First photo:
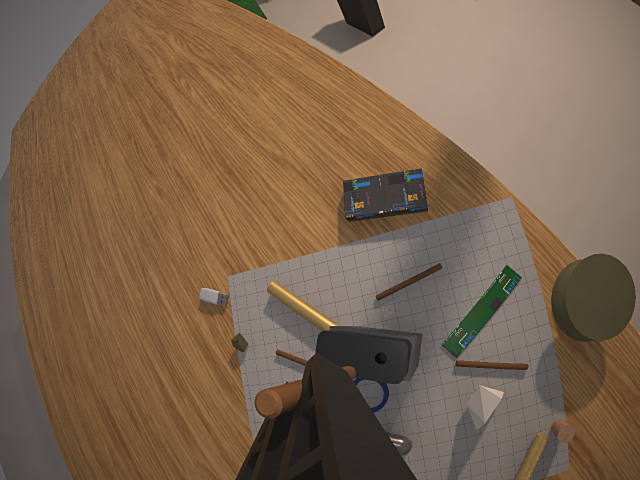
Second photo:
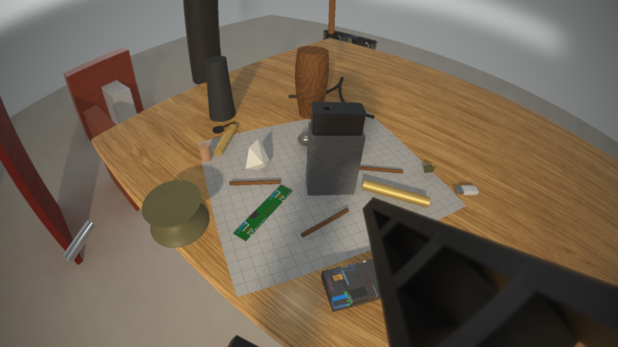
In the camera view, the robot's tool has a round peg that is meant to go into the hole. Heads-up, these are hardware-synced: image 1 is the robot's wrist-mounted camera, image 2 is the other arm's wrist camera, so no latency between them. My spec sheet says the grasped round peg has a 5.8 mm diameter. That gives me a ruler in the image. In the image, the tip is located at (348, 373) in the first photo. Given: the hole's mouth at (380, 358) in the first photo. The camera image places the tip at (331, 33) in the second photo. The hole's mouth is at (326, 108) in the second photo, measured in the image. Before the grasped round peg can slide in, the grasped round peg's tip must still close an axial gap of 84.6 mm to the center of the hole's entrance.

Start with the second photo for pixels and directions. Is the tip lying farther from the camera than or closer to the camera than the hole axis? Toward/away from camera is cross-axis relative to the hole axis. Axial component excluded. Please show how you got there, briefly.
Tip at (331, 33), hole at (326, 108)
Gap along the axis ≈ 84.6 mm
Pushed straight in, it lands at (325, 109)
Its miss has a component of 1.3 px closer to the camera
Scale that way ≈ 0.43 px/mm
Offset = 1.3 / 0.43 = 3.0 mm
=> Closer
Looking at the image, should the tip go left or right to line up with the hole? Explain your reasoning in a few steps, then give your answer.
Tip at (331, 33), hole at (326, 108)
Gap along the axis ≈ 84.6 mm
Pushed straight in, it lands at (325, 109)
Its miss has a component of 1.5 px left
Scale that way ≈ 0.92 px/mm
Offset = 1.5 / 0.92 = 1.6 mm
=> Right
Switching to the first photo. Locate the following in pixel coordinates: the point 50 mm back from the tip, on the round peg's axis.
(303, 391)
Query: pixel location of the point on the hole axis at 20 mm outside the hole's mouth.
(374, 361)
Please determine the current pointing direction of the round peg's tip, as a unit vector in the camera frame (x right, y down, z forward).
[0.29, 0.28, 0.91]
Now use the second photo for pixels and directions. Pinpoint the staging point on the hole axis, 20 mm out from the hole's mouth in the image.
(328, 91)
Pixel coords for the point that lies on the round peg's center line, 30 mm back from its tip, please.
(332, 3)
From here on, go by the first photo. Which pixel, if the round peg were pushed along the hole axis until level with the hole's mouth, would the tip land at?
(384, 354)
